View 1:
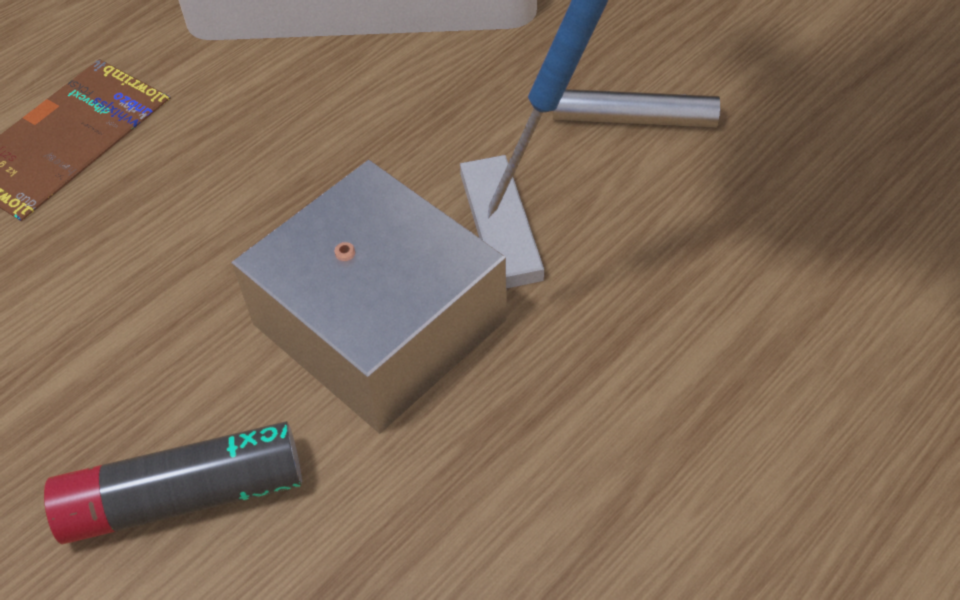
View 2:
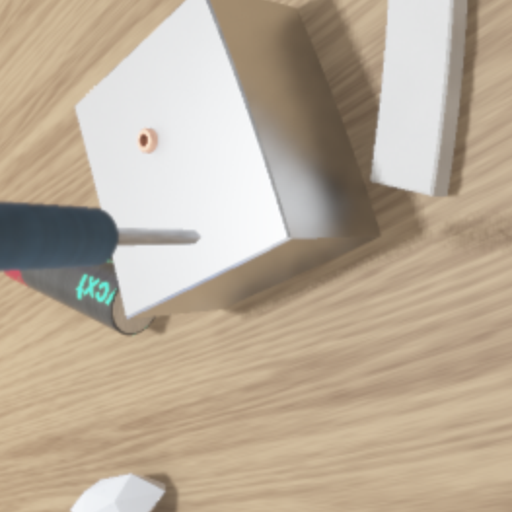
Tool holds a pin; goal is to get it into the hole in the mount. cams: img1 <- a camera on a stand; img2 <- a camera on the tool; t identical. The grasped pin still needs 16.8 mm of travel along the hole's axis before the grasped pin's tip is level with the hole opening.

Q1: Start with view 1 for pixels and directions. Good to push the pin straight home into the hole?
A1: No. Tilt the pin's back end 23° left and 9° to the near side, pivoting on its tip. Shift the pin 40.6 mm left and 8.8 mm to the far side. Then push it straight in.
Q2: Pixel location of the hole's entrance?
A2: (344, 249)
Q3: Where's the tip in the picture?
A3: (488, 218)
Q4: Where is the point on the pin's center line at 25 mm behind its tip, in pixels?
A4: (522, 144)
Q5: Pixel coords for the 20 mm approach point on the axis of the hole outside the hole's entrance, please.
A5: (334, 202)
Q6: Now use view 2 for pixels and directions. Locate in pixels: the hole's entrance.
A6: (143, 140)
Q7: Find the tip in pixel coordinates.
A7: (200, 237)
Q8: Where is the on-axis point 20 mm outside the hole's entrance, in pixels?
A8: (70, 135)
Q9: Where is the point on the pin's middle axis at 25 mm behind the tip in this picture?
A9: (138, 236)
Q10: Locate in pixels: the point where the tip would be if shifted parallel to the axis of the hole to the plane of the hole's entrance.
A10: (263, 235)
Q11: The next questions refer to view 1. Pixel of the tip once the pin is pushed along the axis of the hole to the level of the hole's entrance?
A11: (489, 256)
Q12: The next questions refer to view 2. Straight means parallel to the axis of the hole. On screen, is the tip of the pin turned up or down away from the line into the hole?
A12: down
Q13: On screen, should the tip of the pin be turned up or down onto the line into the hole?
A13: up
